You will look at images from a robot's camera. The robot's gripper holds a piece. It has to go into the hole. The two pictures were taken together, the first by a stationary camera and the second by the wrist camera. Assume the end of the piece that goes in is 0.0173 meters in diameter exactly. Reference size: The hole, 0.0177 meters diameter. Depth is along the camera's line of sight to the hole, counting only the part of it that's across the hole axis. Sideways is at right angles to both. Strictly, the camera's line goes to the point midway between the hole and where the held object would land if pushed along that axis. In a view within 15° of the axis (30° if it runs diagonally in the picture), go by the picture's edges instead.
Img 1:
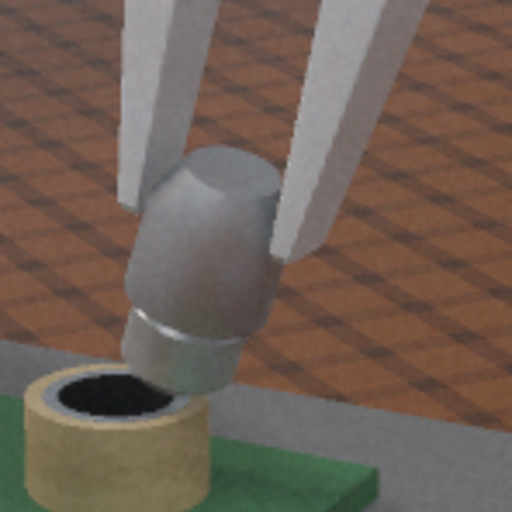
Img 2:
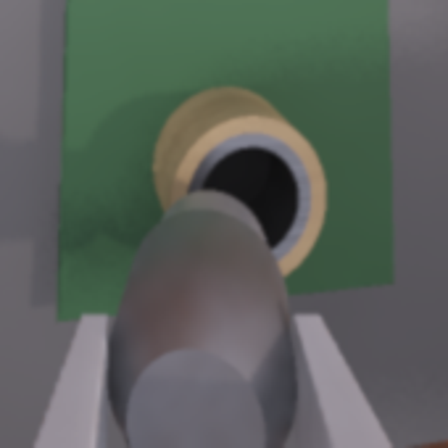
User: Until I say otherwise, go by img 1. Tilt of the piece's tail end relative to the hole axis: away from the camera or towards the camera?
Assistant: Towards
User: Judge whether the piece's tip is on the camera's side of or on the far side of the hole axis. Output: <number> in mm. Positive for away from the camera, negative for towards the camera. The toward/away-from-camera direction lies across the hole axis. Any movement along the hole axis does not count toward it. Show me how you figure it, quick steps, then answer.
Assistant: Img 1: tip at [173, 374], hole at [115, 395]
Img 2: tip at [211, 242], hole at [249, 201]
Let g be the gap along the axis, d the offset away from img 1's camera, and s the offset to the right in img 1
s ≈ 8.6 mm
In img 1 it looks 3.2 mm out along the axis: 0.93 g + 0.37 d = 3.2
In img 2 it looks 0.9 mm out along the axis: 0.52 g + 0.85 d - 0.08 s = 0.9
Solving: g = 3.6 mm, d = -0.3 mm
Answer: -0.3
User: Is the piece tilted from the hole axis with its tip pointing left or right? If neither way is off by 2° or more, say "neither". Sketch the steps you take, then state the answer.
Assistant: Tip at [173, 374]
30 mm back along its center line: [223, 208]
If it were straight, that would be at [170, 186]
The difference has a component of 51.1 px right
At about 6.96 px/mm, that's 51.1 / 6.96 = 7.3 mm
Its tail end leans asin(7.3 / 30) = 14° that way, so its tip points left
Answer: Left
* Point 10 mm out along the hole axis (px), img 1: [114, 334]
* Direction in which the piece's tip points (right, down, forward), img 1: [-0.13, 0.84, 0.53]
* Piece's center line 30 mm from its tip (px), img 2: [199, 380]
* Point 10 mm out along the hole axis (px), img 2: [271, 235]
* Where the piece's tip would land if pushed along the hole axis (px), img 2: [205, 230]
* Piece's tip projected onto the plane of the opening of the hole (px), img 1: [173, 396]
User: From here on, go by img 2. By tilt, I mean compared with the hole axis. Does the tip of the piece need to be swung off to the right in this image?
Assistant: No.
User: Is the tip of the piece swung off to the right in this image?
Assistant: Yes.
